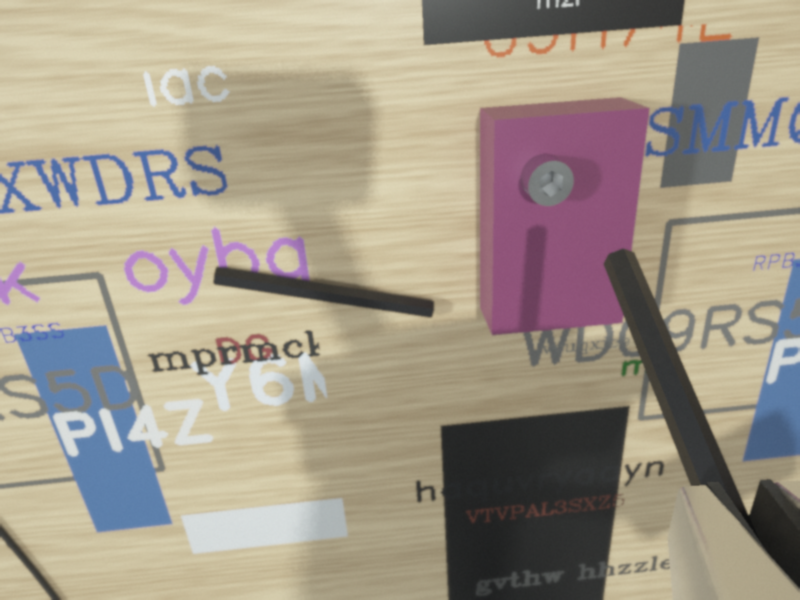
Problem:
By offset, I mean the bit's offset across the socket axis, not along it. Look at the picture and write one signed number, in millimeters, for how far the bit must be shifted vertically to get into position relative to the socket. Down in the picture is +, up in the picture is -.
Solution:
-4.2 mm
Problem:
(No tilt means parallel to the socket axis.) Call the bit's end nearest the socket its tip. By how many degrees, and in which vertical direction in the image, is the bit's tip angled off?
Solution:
29° up
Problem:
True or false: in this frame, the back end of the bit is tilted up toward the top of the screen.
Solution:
False
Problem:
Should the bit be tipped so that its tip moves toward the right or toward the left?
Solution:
Its tip should move toward the right.
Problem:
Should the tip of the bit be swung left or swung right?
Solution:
It should be swung right.
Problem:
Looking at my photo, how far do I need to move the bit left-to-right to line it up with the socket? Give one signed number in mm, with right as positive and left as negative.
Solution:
-2.6 mm
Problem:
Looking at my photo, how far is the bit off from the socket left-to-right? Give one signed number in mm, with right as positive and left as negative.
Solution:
+2.6 mm
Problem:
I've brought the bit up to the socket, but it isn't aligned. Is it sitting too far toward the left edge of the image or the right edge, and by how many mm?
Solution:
The right edge, 2.6 mm
